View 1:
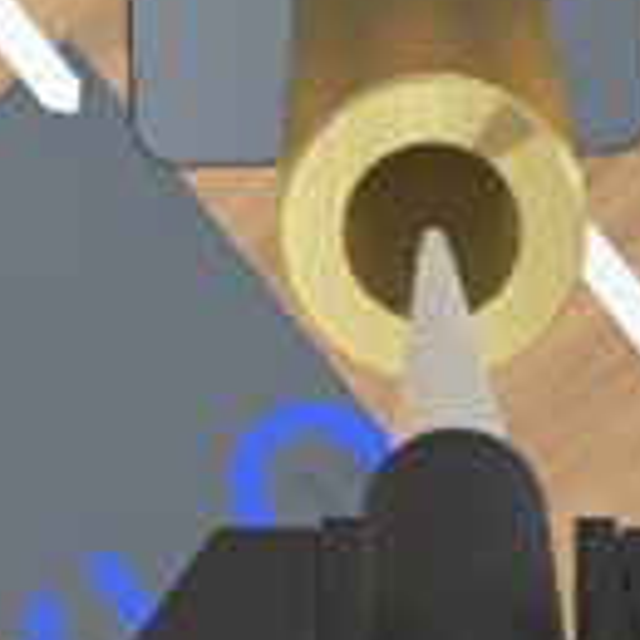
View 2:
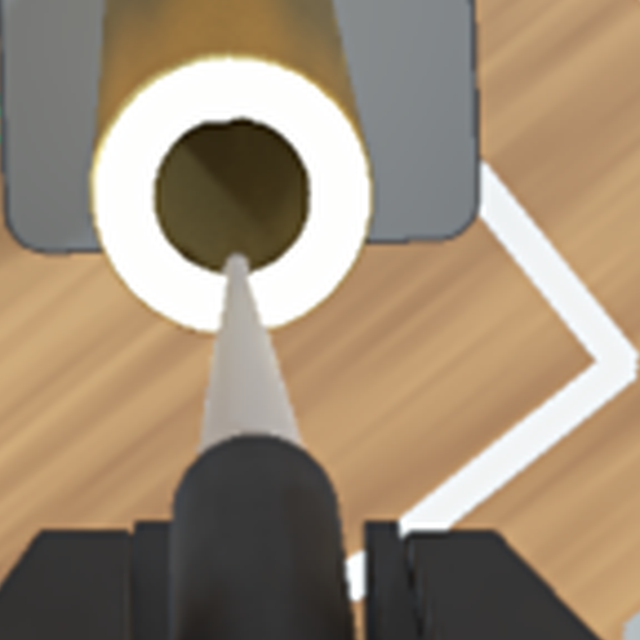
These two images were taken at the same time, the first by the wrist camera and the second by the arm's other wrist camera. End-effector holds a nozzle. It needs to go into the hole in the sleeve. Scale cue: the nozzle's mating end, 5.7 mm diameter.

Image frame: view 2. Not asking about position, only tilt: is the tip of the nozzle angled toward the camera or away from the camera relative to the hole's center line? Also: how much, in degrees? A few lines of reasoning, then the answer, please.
If it were straight, the nozzle would be seen about 18° from end-on
It's seen about 18° from end-on
Its back end leans 18 - 18 = 0°
Answer: 0 degrees
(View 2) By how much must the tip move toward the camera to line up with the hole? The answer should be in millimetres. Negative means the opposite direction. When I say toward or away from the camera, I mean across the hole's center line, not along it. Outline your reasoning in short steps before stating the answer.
View 2: tip at (236, 265), hole at (232, 195)
View 1: tip at (433, 240), hole at (432, 232)
Let g be the gap along the axis, d the offset away from view 2's camera, and s the offset to the right in view 2
s ≈ -0.1 mm
In view 2 it looks 3.6 mm out along the axis: 0.28 g + 0.96 d = 3.6
In view 1 it looks 0.4 mm out along the axis: 0.3 g - 0.95 d = 0.4
Solving: g = 6.9 mm, d = 1.7 mm
Answer: 1.7
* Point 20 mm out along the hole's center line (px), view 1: (442, 371)
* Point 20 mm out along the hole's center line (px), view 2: (241, 313)
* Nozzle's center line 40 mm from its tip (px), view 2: (259, 568)
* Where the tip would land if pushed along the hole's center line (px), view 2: (233, 227)
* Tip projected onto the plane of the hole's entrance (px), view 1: (430, 197)
